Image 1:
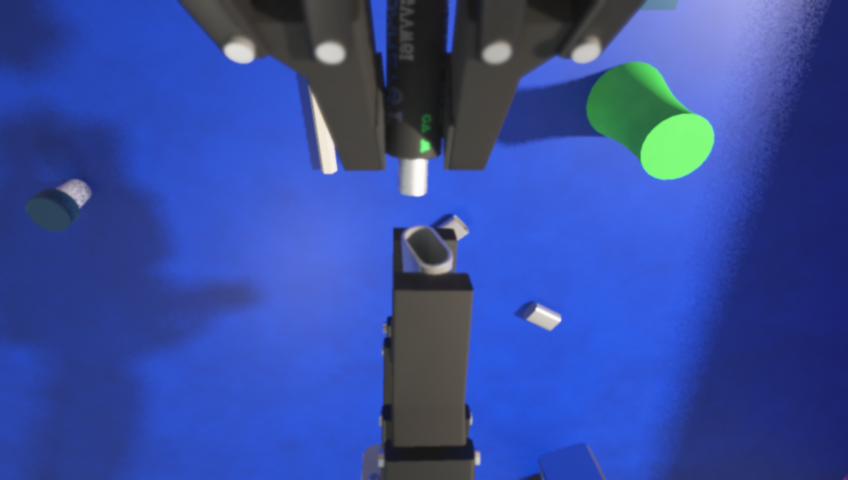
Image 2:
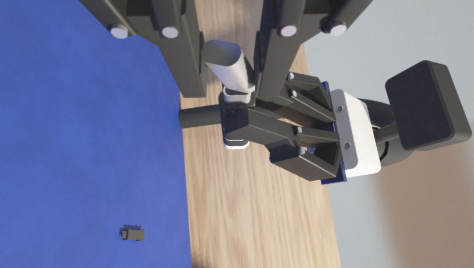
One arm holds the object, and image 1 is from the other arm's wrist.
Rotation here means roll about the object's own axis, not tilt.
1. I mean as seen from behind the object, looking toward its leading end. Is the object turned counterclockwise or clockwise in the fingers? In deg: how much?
Clockwise, 24°
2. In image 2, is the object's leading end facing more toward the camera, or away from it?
Away
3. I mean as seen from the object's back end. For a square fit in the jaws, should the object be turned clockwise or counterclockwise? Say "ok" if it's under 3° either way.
Counterclockwise
